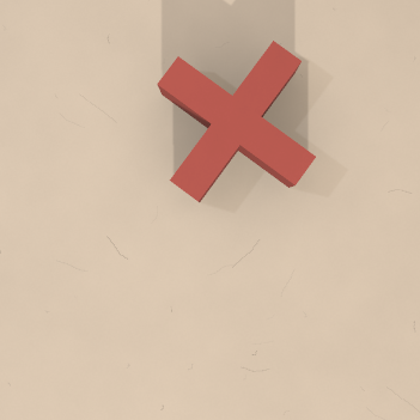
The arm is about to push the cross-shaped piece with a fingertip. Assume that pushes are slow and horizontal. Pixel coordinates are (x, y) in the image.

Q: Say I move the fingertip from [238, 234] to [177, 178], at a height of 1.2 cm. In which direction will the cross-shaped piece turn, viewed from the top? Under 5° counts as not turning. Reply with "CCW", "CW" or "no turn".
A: CW
